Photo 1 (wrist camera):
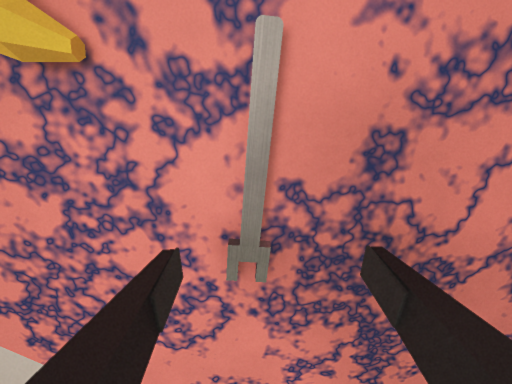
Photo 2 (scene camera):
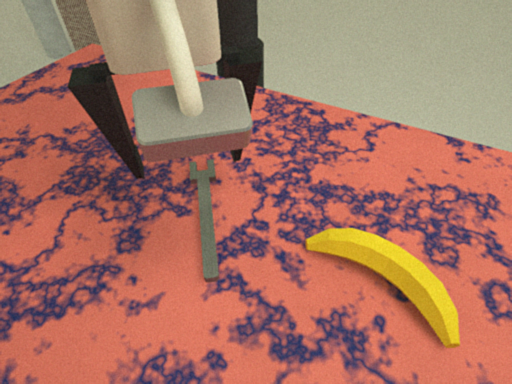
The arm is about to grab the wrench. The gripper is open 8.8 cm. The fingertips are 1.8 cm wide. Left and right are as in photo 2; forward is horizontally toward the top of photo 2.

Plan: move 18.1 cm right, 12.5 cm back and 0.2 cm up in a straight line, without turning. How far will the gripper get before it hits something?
All the way
